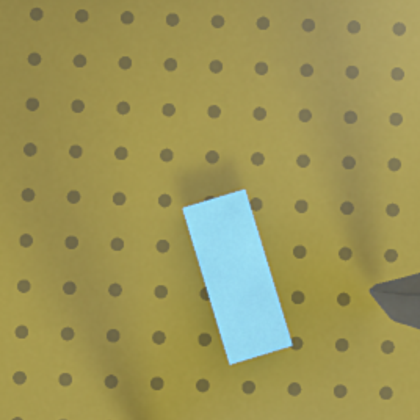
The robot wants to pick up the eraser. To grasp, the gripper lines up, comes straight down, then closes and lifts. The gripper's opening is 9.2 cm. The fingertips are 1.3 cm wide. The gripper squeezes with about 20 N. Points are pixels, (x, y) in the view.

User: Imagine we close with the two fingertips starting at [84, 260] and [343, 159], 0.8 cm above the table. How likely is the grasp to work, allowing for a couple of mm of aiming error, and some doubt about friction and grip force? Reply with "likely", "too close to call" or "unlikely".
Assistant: likely
